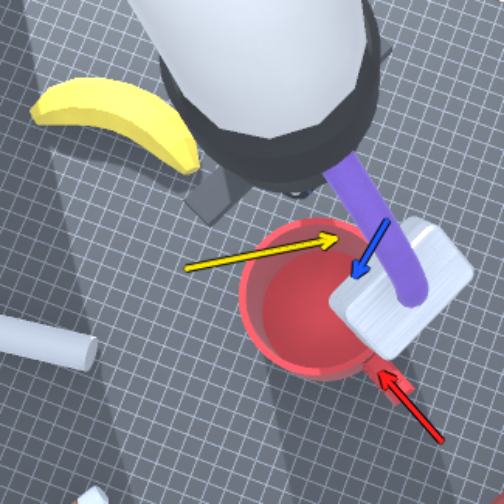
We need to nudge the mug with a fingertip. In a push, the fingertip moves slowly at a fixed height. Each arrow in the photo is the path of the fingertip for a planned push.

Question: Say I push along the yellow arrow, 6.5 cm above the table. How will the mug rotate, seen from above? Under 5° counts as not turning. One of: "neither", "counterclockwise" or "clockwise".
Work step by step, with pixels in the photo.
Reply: The push goes from [186, 268] to [334, 238].
In the photo, it goes mostly right.
The center of mass is at [329, 314]. Projected to the push's height, it's at [327, 309].
The push's line passes above the center of mass.
Pushing right, above the center of mass, turns it clockwise.
Answer: clockwise
